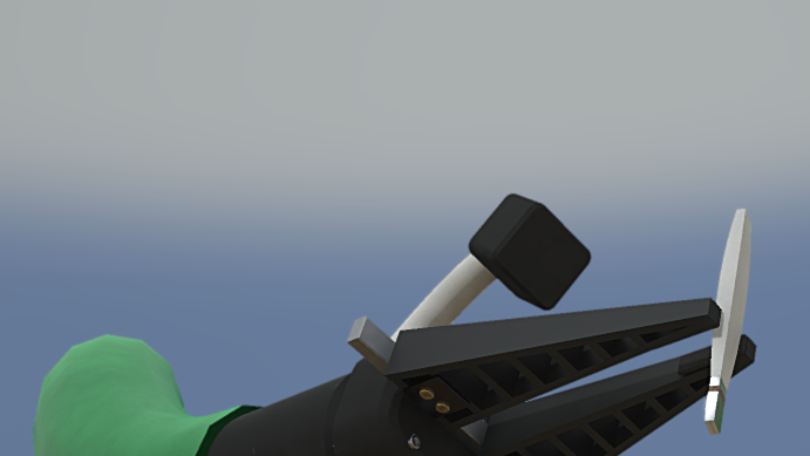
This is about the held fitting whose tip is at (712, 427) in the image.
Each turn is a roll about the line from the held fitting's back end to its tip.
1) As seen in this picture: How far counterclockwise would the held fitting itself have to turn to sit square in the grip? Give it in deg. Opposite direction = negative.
19
